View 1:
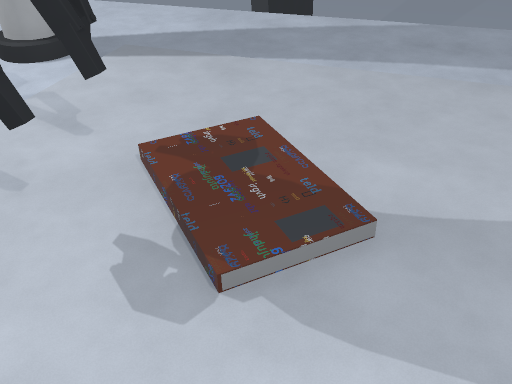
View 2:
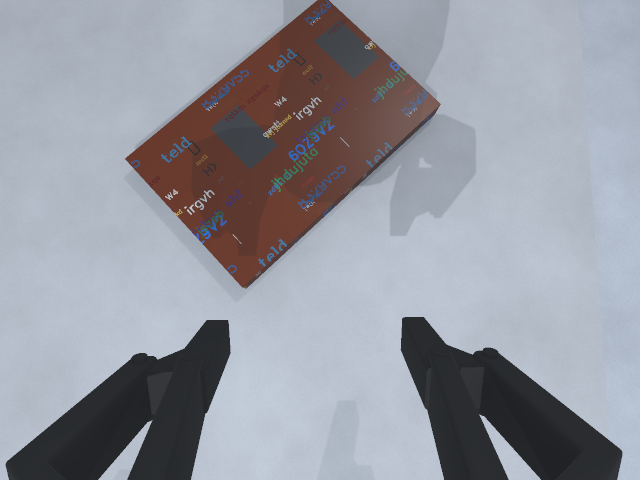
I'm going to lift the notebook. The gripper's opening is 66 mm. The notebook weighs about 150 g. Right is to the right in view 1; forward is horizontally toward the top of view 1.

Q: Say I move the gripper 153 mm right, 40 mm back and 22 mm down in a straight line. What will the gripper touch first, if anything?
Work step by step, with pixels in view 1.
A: Path of the gripper's tip: (62, 96) to (320, 155)
Height above the table: 63 mm to 41 mm
Nothing is in the way.
Answer: Nothing
